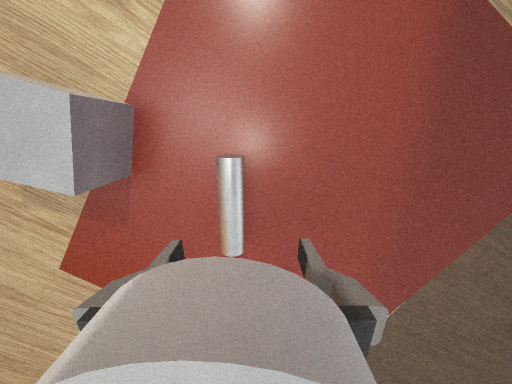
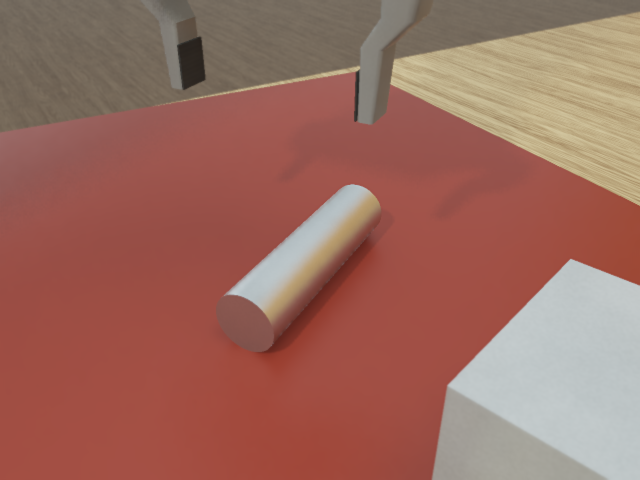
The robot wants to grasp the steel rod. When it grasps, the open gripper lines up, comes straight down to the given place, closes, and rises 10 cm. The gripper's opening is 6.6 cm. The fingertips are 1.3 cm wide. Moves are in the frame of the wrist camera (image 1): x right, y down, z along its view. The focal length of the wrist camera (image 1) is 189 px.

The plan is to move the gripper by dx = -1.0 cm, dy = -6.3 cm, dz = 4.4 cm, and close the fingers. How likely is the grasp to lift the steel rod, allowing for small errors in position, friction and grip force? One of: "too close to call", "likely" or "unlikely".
too close to call

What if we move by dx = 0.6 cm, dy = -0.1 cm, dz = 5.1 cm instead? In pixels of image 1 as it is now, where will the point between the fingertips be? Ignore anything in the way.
(253, 229)

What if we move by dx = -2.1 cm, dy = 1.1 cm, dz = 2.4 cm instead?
(213, 254)
